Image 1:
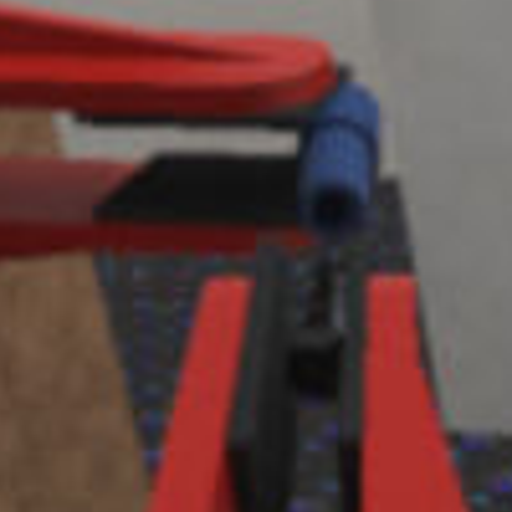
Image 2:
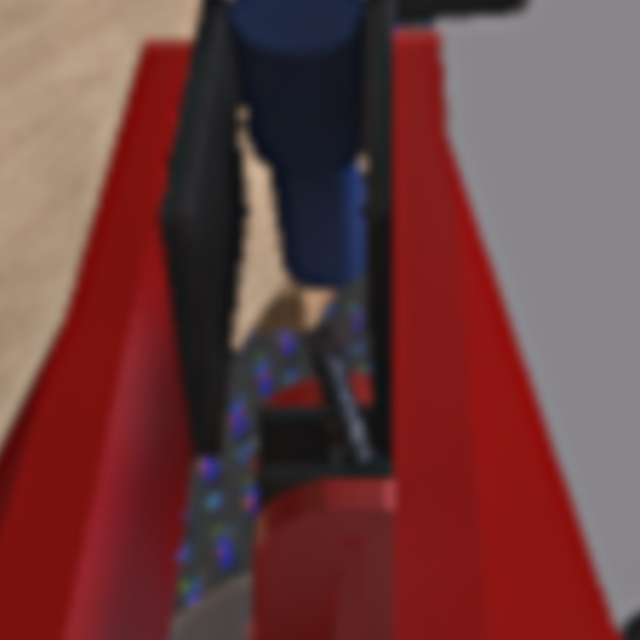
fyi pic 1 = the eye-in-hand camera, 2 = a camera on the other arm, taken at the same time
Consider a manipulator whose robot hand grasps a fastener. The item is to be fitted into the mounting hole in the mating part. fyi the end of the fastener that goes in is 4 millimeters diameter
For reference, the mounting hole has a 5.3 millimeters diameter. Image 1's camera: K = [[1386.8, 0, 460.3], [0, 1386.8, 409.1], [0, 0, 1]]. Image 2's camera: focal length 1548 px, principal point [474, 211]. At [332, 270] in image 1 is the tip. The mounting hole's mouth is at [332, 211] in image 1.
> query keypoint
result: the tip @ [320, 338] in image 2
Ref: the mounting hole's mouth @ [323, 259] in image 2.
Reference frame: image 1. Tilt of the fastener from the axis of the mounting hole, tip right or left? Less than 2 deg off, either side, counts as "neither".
neither

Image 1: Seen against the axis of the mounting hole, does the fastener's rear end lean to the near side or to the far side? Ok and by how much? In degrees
6 deg to the near side

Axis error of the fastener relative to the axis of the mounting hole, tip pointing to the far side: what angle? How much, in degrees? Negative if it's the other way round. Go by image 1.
6

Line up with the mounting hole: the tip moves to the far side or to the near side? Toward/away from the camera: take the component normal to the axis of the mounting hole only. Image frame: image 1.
Near side

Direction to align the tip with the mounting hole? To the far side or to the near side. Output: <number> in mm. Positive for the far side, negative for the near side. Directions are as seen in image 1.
-1
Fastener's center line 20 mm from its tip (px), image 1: [323, 333]
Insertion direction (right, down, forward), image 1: [-0.04, -0.50, 0.86]
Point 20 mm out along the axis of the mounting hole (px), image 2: [334, 365]
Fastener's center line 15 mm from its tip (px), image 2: [341, 407]
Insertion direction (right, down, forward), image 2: [0.01, -0.62, -0.78]
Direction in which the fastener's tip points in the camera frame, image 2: [-0.08, -0.61, -0.78]
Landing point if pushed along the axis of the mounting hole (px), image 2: [311, 256]
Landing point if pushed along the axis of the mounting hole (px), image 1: [336, 220]
